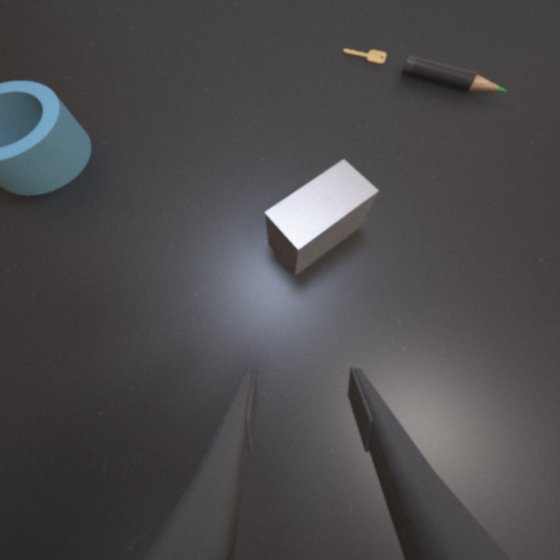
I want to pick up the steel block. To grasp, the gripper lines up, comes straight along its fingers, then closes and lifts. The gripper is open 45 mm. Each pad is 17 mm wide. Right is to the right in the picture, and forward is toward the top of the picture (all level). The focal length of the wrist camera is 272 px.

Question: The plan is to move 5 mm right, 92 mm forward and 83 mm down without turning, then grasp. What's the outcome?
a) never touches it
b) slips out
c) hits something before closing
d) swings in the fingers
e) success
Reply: b

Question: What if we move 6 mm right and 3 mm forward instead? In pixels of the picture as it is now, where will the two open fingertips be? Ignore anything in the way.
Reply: (269, 373) and (359, 373)

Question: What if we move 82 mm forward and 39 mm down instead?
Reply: (265, 261) and (326, 260)

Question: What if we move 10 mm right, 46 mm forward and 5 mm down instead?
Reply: (277, 293) and (356, 293)

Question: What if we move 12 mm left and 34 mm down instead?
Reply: (243, 380) and (317, 380)
